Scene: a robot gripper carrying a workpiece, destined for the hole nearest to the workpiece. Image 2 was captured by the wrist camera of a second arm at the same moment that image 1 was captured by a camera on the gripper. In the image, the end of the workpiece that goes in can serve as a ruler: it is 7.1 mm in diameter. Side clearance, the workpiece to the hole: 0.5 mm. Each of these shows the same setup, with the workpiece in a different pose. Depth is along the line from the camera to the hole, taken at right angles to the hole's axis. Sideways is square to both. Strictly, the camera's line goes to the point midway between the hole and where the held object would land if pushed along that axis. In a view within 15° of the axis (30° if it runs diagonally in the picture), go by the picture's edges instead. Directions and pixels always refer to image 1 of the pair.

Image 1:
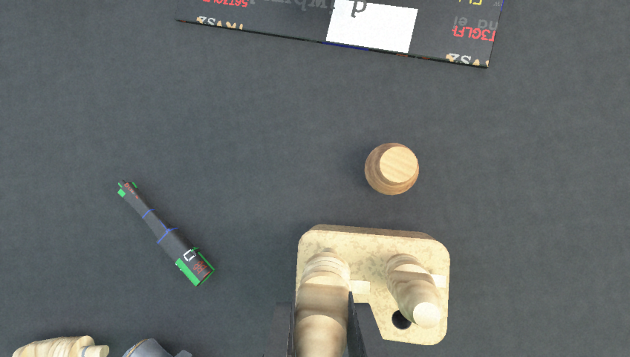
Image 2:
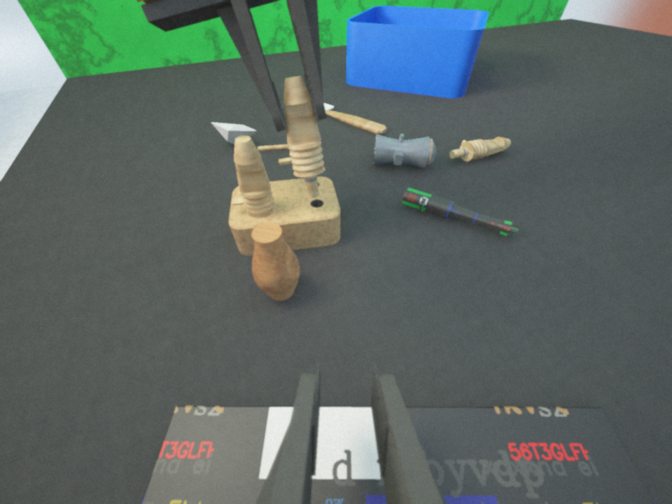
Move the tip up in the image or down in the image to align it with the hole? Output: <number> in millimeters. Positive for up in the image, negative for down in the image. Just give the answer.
-6.7
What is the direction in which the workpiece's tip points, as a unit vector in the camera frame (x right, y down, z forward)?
[0.11, -0.18, 0.98]

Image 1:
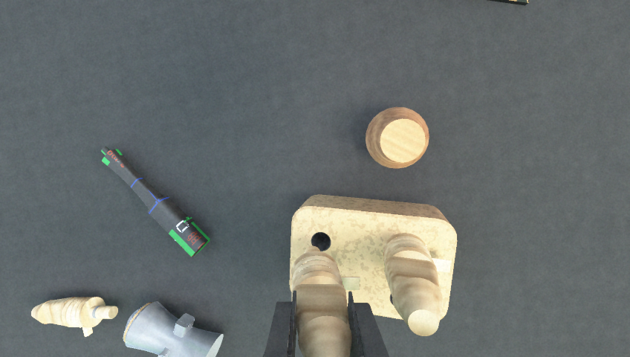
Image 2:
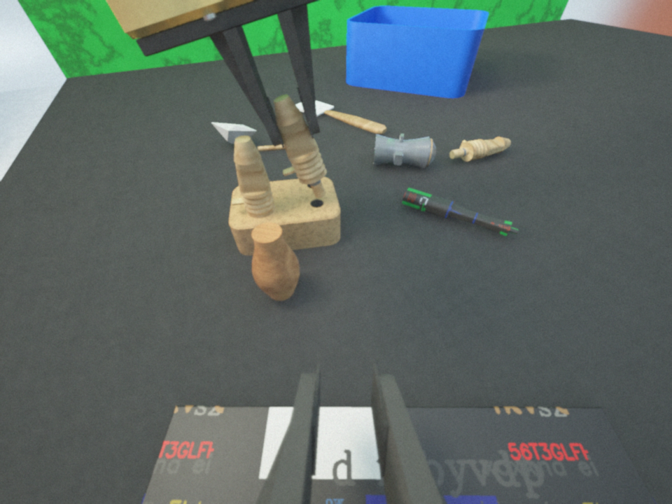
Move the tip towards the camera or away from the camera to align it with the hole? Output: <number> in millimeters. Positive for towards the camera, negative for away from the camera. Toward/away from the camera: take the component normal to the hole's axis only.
+5.2
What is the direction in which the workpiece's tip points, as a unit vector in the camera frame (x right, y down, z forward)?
[-0.06, -0.20, 0.98]

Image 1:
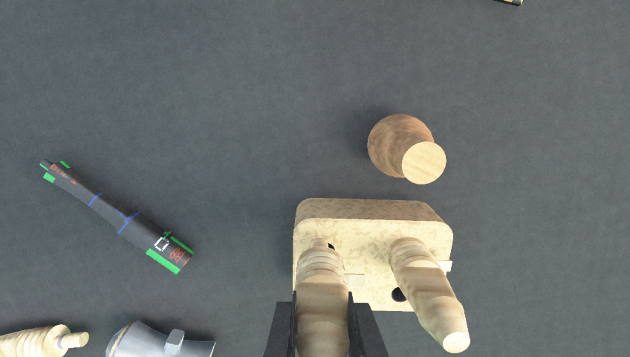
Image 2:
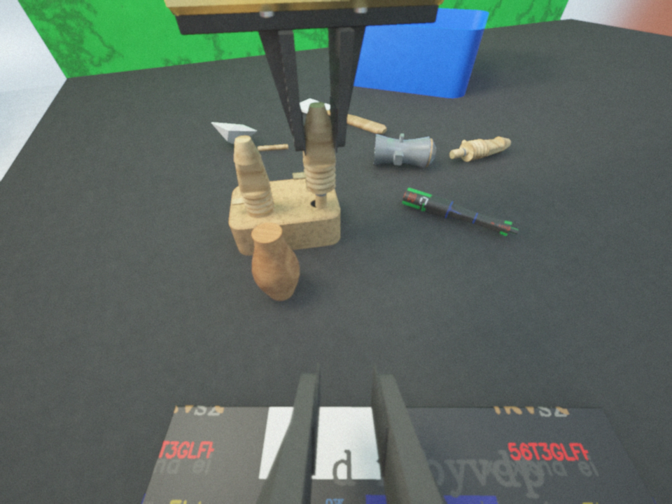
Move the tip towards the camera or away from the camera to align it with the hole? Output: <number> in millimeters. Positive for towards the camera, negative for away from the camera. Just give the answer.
-3.5
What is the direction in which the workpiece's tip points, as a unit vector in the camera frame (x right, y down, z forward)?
[0.01, -0.30, 0.95]

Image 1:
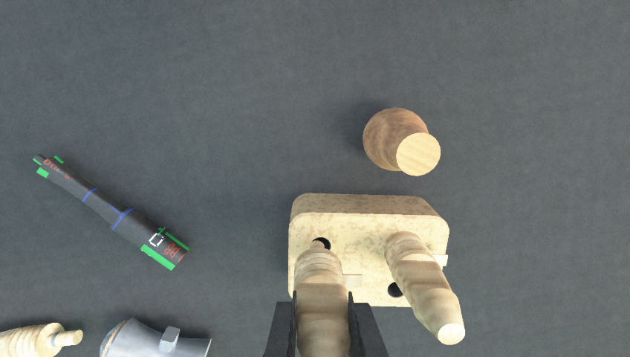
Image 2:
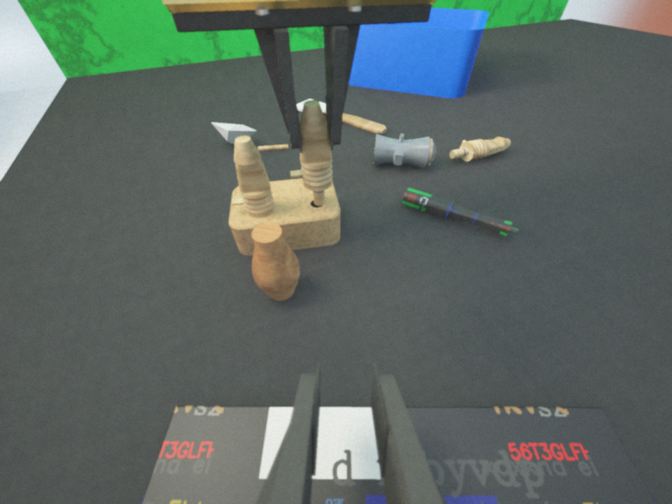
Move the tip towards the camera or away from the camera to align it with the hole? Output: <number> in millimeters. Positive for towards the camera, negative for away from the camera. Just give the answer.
+0.4
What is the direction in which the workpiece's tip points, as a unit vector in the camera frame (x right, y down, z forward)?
[-0.02, -0.27, 0.96]
